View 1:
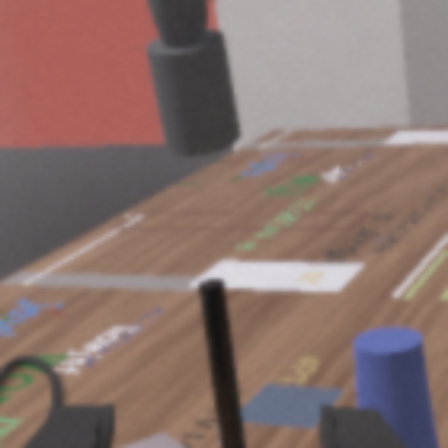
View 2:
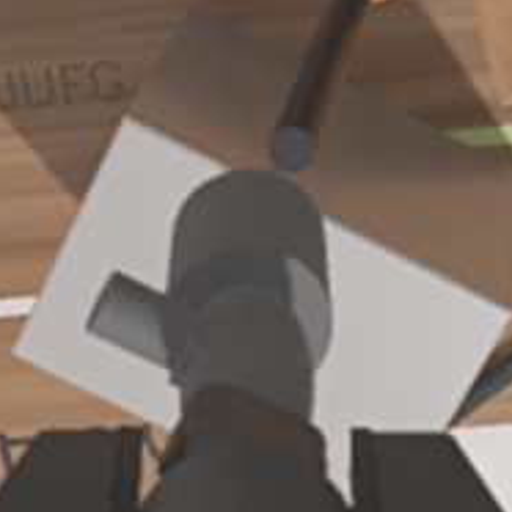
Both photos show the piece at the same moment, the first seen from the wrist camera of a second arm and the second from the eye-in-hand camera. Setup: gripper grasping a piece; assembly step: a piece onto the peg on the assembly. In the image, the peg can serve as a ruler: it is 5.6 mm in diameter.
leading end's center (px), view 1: [203, 141]
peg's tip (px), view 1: [211, 282]
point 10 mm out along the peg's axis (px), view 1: [205, 236]
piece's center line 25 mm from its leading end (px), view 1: [180, 19]
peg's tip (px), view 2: [291, 150]
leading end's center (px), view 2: [248, 240]
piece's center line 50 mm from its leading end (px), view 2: [245, 485]
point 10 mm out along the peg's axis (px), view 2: [277, 186]
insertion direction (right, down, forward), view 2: [0.14, -0.37, 0.92]
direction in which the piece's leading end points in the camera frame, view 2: [-0.03, -0.31, 0.95]
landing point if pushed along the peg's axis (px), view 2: [294, 125]
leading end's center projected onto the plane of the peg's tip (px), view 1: [222, 284]

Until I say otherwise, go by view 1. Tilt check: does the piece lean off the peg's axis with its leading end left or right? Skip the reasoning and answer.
right

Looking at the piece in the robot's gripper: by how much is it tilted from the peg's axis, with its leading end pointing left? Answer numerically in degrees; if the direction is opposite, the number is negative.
-3

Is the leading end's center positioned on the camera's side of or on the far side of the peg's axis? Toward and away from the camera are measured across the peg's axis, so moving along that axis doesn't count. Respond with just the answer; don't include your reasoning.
camera's side

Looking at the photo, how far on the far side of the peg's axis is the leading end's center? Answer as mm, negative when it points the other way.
-2.2

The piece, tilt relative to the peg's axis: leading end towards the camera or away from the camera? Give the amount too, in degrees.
away, 10°

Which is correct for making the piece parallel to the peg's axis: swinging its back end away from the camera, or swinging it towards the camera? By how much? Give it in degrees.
away, 10°

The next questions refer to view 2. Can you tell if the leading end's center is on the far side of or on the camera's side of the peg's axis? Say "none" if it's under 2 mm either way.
camera's side

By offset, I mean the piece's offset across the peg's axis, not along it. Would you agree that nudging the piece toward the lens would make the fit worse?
Yes

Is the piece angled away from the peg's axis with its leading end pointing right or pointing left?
left

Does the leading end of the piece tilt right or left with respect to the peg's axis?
left

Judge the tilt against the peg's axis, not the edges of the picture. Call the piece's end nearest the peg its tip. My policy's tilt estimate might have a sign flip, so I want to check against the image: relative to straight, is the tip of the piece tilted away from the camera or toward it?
The tip is tilted away from the camera.
